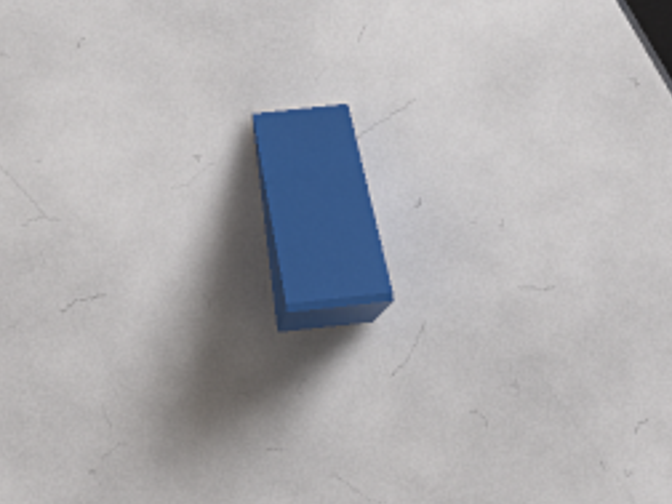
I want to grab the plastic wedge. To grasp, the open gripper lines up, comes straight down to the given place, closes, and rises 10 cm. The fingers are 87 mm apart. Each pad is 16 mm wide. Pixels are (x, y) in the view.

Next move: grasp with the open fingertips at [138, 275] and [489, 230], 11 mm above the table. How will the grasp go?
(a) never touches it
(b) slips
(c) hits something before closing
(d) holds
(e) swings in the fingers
d
